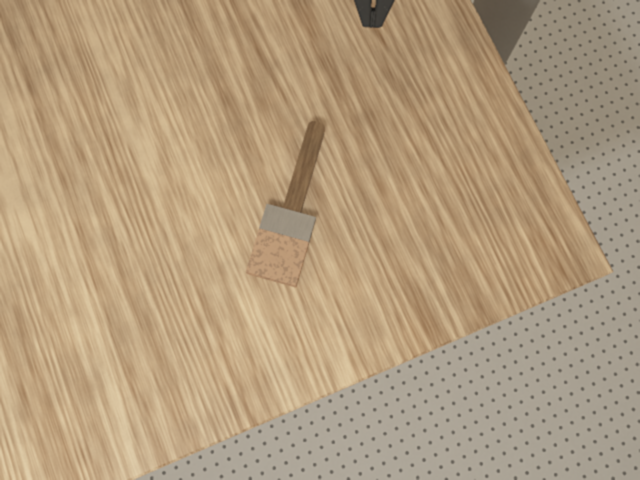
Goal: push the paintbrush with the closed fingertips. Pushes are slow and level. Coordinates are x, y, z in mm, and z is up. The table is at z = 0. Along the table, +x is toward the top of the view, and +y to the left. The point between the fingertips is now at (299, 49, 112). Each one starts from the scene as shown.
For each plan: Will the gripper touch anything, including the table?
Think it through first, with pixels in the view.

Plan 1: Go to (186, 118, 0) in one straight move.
Path of the gripper's tip: (371, 26) to (296, 183)
Height above the table: 112 mm to 0 mm
After 152 mm, a finger hits the paintbrush at (305, 163).
Answer: Yes

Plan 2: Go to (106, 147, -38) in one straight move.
Path of the gripper's tip: (371, 26) to (269, 268)
Height above the table: 112 mm to -38 mm
After 172 mm, a finger hits the paintbrush at (302, 189).
Answer: Yes

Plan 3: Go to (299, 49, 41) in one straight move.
Path of the gripper's tip: (371, 26) to (366, 63)
Height above the table: 112 mm to 41 mm
Nothing is in the way.
Answer: No

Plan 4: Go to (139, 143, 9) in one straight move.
Path of the gripper's tip: (371, 26) to (271, 226)
Height above the table: 112 mm to 9 mm
After 200 mm, a finger hits the paintbrush at (277, 213).
Answer: Yes
